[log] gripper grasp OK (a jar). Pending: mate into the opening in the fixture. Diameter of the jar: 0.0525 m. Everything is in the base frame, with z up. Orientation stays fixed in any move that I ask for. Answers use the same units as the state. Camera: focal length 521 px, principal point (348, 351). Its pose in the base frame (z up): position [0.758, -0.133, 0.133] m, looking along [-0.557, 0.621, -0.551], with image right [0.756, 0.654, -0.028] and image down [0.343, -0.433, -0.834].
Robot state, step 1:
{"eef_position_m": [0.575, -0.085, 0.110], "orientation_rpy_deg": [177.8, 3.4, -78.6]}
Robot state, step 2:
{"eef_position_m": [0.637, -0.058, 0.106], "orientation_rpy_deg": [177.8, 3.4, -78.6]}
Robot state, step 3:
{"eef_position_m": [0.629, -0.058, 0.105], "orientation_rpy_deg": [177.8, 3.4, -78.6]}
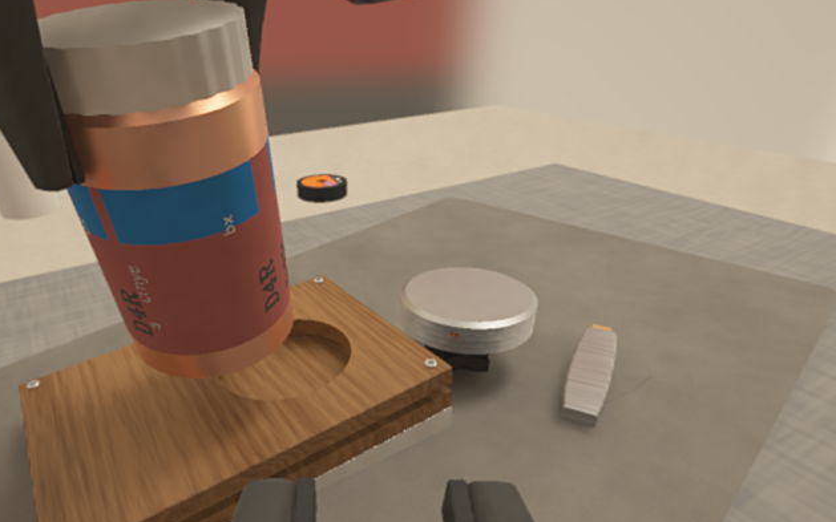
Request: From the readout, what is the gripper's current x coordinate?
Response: 0.629 m
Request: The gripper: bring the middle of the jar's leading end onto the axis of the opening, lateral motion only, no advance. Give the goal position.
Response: [0.629, -0.033, 0.107]
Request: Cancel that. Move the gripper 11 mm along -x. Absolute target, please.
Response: [0.618, -0.058, 0.105]
